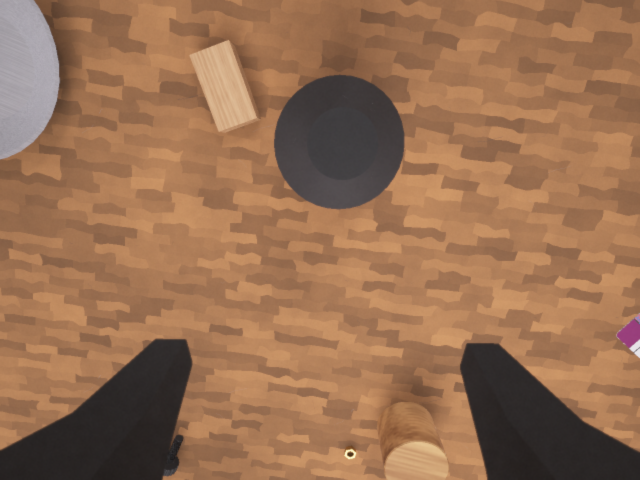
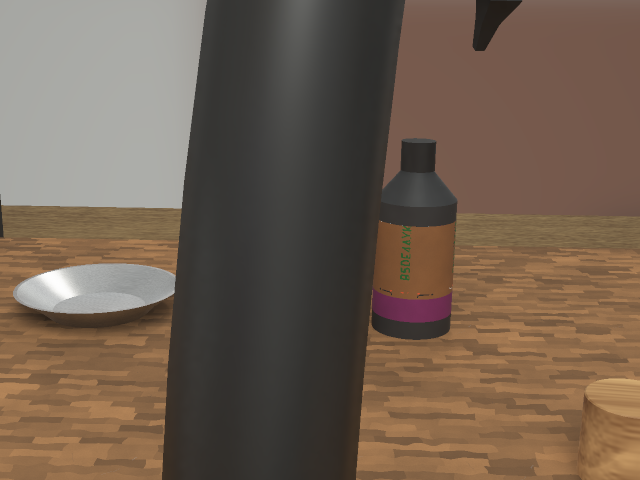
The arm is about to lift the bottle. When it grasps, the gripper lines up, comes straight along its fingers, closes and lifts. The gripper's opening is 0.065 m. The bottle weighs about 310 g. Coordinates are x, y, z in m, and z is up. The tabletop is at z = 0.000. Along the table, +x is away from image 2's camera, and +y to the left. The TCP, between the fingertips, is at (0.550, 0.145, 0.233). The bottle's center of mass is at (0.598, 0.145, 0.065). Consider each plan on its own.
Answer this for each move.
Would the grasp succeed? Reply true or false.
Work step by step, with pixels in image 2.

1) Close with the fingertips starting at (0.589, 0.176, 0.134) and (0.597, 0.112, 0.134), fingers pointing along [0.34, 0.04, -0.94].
Open fingertips: (379, 171) and (458, 171)
Their height above the table: 0.134 m
Way in: clear.
The fingers overlap it by 0.025 m from their tips.
Width at the pads: 0.027 m
Once gripped, the pads press on it about 5° from head-on.
Weight: about 310 g
Center of mass: (413, 252)
The pads can hold that.
Answer: true

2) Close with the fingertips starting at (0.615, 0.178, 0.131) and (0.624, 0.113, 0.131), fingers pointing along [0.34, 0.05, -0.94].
Open fingertips: (375, 169) and (451, 169)
Their height above the table: 0.131 m
Way in: clear.
The fingers overlap it by 0.031 m from their tips.
Width at the pads: 0.027 m
Once gripped, the pads press on it head-on.
Weight: about 310 g
Center of mass: (413, 252)
The pads can hold that.
Answer: true
